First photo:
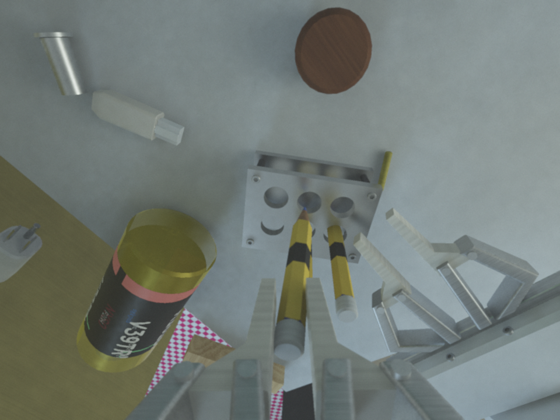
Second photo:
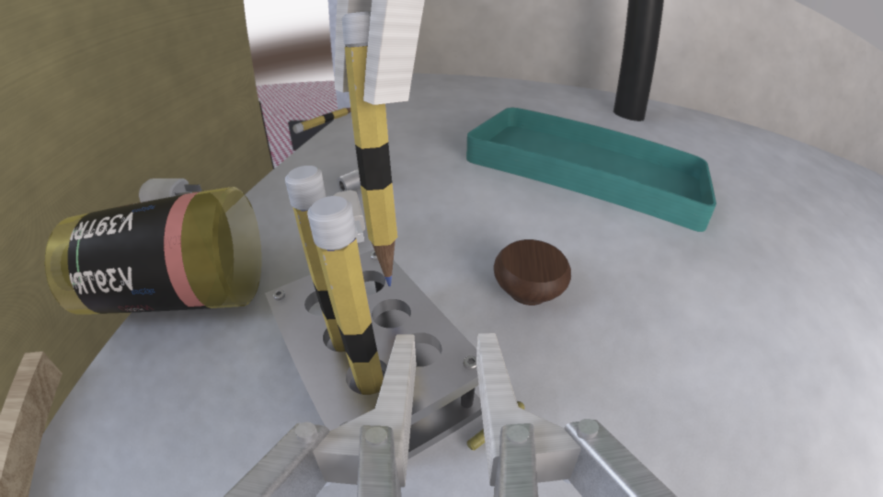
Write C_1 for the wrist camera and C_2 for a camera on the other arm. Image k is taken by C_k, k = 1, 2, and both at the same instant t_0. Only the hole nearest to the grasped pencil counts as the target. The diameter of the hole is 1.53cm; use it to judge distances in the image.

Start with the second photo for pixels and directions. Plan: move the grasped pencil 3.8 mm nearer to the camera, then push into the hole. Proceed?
No. Swing the grasped pencil's back end 3° nearer to the camera, pivoting on its leading end. Then make that move, and slide it straight in.
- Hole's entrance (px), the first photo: (309, 202)
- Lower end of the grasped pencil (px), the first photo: (304, 207)
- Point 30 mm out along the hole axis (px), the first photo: (309, 229)
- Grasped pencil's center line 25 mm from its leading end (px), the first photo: (302, 231)
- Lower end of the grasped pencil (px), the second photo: (389, 285)
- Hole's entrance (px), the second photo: (391, 313)
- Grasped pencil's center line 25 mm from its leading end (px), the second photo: (381, 228)
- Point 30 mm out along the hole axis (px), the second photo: (383, 251)
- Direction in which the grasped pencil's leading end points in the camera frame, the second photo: [0.03, 0.82, 0.58]
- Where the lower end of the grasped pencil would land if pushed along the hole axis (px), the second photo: (392, 305)
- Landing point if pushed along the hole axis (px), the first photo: (304, 199)

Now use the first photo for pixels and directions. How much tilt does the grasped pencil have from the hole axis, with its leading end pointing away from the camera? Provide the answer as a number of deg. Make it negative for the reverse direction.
1

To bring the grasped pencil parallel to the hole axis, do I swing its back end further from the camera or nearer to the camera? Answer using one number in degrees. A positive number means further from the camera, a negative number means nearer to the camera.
1
